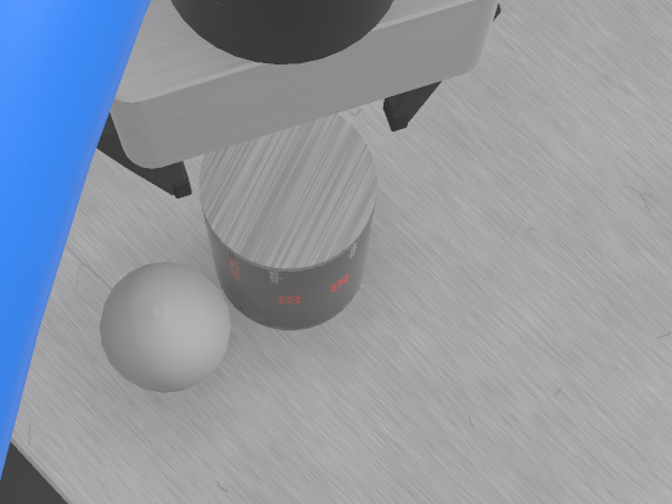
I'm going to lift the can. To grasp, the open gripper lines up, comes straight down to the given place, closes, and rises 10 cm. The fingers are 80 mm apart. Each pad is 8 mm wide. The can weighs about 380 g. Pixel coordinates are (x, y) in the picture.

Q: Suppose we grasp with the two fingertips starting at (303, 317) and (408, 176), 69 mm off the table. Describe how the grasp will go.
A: It slips out as the fingers close.
